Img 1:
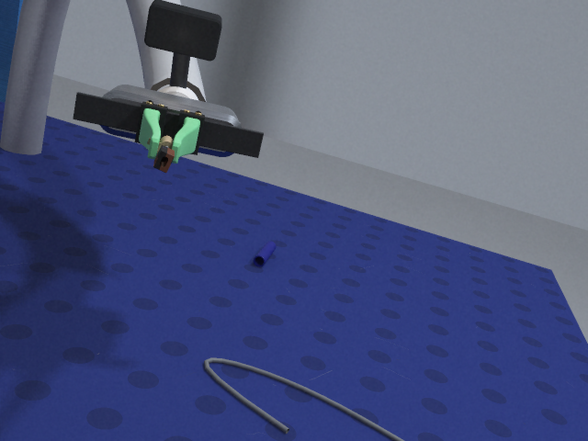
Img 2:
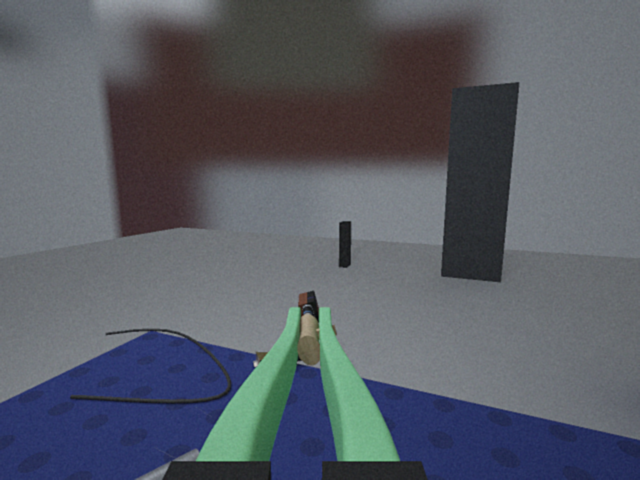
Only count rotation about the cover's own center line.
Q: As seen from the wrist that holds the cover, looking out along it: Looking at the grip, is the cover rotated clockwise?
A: No
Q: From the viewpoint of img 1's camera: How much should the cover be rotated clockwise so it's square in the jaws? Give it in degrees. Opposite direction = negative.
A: -14
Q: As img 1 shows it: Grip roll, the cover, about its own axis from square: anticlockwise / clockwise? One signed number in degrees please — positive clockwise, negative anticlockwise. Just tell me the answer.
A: 14
